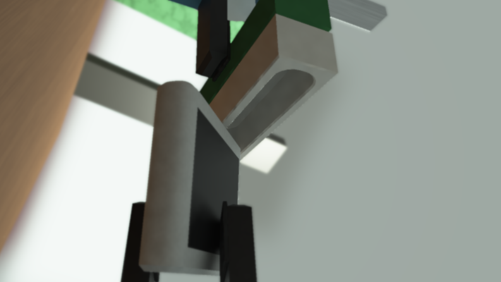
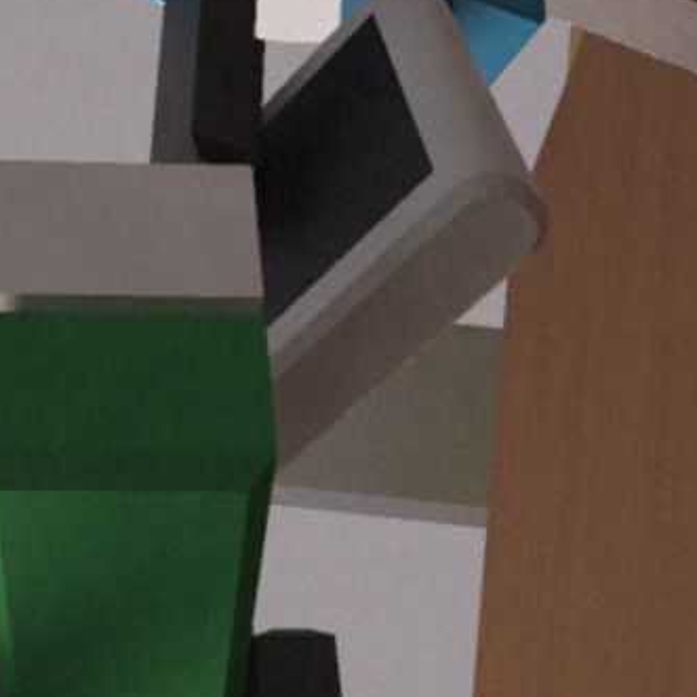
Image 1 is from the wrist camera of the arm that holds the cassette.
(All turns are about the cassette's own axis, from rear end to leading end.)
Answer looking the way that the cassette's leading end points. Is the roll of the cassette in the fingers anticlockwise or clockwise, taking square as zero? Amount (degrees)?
Anticlockwise, 20 deg
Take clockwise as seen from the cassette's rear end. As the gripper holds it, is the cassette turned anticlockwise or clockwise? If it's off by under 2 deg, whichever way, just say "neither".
Anticlockwise
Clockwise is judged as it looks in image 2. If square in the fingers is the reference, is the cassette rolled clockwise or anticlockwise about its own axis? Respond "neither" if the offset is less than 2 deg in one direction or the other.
Clockwise
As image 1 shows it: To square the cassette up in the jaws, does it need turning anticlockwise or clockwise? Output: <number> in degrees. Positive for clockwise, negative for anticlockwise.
20
